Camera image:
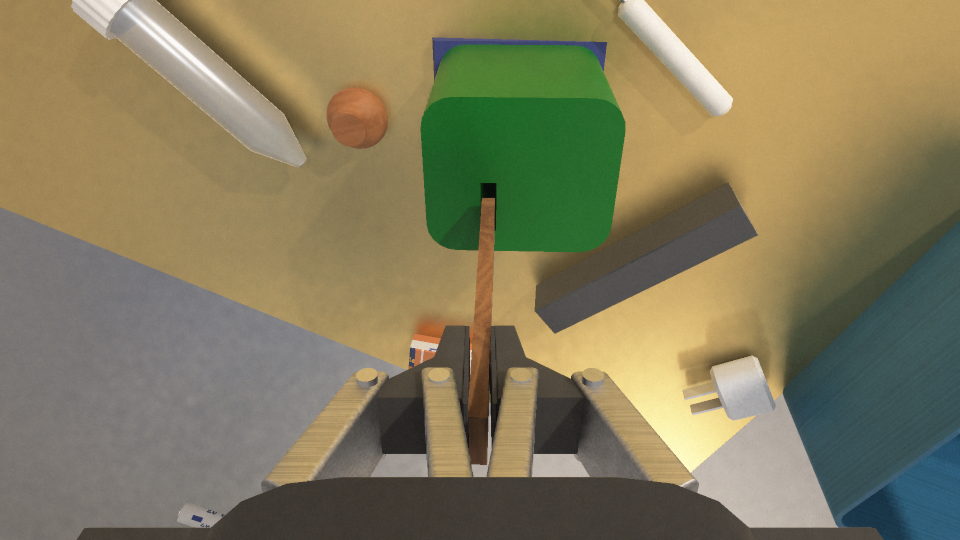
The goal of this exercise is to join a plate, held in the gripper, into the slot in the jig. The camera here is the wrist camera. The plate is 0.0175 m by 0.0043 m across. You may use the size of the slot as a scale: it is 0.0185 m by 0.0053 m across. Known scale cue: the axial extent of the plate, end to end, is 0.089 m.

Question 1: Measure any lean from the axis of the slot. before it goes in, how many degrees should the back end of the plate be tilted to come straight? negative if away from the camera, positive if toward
+4°

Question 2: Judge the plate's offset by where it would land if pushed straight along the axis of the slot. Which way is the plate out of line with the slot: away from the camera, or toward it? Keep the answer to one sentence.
It is out of line away from the camera.

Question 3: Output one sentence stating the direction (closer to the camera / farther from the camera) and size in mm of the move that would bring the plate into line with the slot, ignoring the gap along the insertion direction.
Move it 3.0 mm closer to the camera.
